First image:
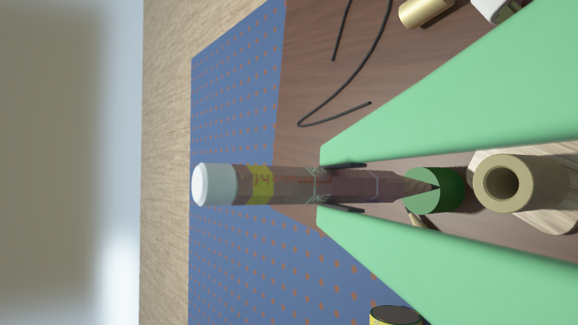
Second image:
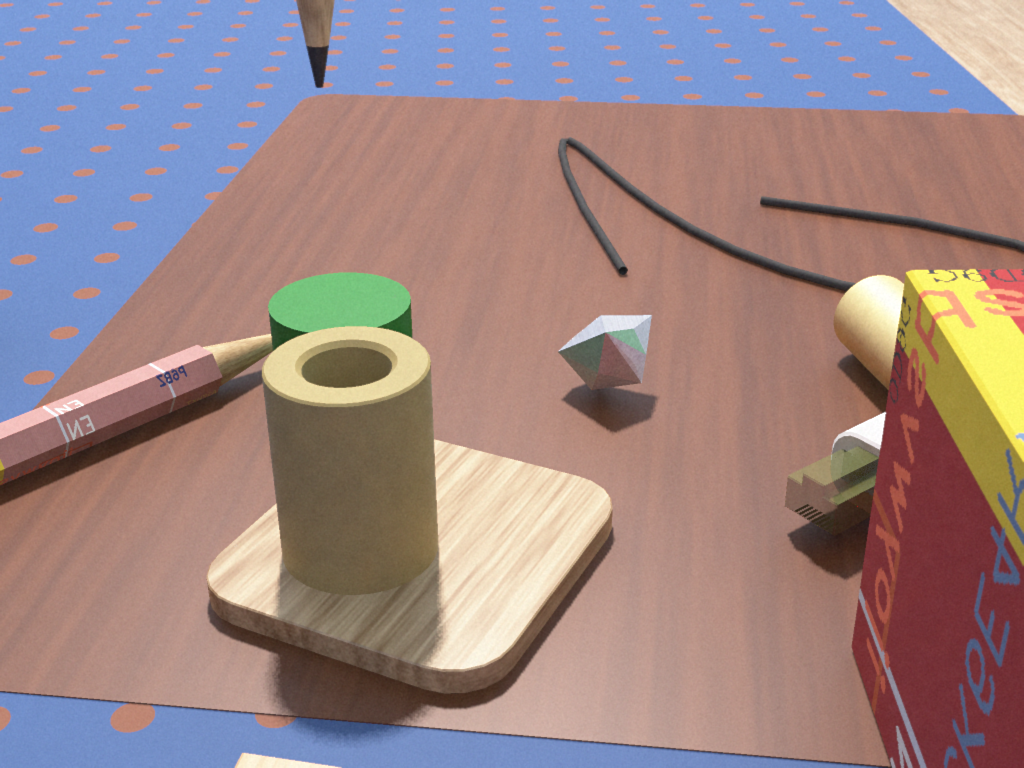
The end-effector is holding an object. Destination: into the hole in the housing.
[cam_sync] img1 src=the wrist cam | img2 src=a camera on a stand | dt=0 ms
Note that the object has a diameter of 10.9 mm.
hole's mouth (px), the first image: (500, 183)
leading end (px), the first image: (438, 187)
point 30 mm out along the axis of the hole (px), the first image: (461, 184)
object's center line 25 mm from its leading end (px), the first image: (391, 186)
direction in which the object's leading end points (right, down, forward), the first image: [0.86, 0.04, 0.51]
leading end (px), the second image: (319, 86)
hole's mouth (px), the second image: (346, 362)
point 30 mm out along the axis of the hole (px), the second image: (332, 184)
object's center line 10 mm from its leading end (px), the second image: (316, 15)
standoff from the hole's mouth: 45 mm
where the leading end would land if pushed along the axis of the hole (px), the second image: (341, 362)
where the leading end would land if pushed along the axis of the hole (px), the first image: (500, 185)
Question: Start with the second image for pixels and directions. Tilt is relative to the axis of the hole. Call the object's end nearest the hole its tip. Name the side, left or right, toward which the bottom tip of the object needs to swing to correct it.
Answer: right
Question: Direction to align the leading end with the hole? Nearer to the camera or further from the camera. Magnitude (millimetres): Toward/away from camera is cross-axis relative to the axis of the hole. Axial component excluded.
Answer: 0 mm
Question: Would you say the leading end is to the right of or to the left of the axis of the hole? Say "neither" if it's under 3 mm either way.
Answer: neither
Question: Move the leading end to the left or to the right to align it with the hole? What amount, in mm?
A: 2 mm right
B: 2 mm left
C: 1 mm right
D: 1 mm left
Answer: C
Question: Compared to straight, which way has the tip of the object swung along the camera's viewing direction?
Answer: Toward the camera
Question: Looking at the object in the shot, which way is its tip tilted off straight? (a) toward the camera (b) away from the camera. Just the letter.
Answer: a
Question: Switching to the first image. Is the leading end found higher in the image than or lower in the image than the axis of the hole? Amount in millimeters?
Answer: 1 mm lower
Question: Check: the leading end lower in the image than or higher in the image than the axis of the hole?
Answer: lower
